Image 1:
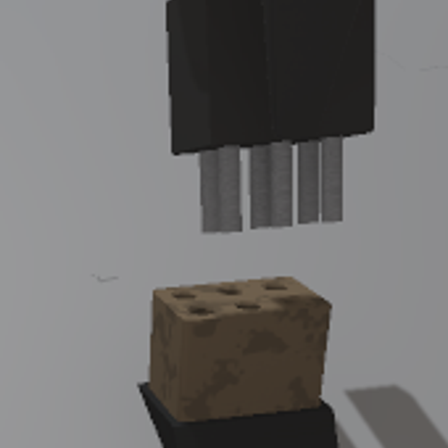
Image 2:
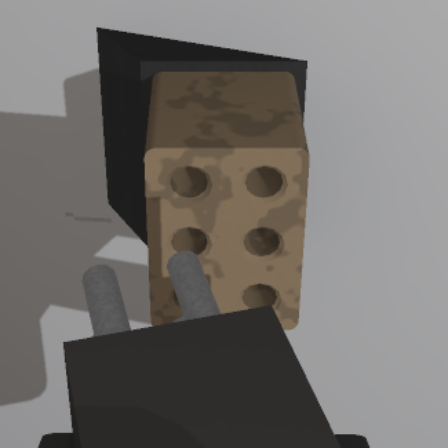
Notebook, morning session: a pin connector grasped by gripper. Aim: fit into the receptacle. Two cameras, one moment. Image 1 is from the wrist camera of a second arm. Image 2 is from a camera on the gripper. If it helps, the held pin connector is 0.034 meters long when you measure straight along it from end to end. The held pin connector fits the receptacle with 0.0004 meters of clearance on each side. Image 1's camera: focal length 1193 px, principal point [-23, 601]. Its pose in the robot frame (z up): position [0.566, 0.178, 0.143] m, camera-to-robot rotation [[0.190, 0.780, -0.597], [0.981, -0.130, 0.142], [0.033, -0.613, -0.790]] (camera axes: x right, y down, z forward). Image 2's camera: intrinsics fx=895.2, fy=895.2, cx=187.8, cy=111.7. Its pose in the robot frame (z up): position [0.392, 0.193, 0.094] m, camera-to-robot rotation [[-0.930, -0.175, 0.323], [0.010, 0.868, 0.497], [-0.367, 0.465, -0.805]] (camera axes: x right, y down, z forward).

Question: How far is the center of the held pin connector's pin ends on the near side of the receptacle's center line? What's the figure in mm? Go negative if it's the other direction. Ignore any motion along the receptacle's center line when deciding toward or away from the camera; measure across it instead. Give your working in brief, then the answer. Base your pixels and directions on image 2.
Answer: Image 2: tip at [144, 335], receptacle at [225, 244]
Image 1: tip at [271, 227], receptacle at [240, 297]
Let g be the gap along the axis, d the offset away from image 2's camera, and s the offset to the right in image 2
s ≈ -8.2 mm
In image 2 it looks 8.5 mm out along the axis: 0.62 g + 0.78 d + 0.05 s = 8.5
In image 1 it looks 10.5 mm out along the axis: 0.95 g + 0.11 d + 0.28 s = 10.5
Solving: g = 13.4 mm, d = 0.8 mm
Answer: -0.8
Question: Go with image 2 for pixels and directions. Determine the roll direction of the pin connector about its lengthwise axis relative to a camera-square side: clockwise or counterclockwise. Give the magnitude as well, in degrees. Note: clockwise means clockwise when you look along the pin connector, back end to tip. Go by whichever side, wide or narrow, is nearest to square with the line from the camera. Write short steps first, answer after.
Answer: Across its tip, its midline runs from [92, 344] to [194, 326]
Square to the camera, that would run from [94, 351] to [194, 319]
So it's rolled about 10° clockwise
Answer: Clockwise, 10 deg
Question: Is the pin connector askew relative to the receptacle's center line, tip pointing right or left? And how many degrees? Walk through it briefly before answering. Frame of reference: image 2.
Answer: Tip at [144, 335]
10 mm back along its center line: [166, 412]
If it were straight, that would be at [138, 415]
The difference has a component of 28.6 px right
At about 11.3 px/mm, that's 28.6 / 11.3 = 2.5 mm
Its back end leans asin(2.5 / 10) = 14° that way, so its tip points left
Answer: Left, 14 deg
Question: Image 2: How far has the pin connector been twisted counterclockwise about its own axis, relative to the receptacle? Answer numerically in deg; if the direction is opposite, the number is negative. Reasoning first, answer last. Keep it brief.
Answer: Across its tip, its midline runs from [92, 344] to [194, 326]
Matched to the receptacle, that would run from [92, 344] to [194, 326]
So it's rolled about 0°
Answer: 0
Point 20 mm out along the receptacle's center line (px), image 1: [250, 171]
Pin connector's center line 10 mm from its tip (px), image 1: [269, 158]
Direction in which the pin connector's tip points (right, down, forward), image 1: [0.09, 0.95, 0.30]
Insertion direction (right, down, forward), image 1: [0.04, 0.85, 0.53]
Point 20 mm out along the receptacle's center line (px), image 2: [230, 382]
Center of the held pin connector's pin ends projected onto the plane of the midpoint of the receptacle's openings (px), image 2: [151, 249]
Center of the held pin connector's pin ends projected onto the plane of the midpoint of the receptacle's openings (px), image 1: [263, 312]
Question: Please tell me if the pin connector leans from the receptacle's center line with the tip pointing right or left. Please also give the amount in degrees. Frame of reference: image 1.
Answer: Right, 6 deg
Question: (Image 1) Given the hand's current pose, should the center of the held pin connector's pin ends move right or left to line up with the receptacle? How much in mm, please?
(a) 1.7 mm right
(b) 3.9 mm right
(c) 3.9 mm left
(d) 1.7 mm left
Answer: c
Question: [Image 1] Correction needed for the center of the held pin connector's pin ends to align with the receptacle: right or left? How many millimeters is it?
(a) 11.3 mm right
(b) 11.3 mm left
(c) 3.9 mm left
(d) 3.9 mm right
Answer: c
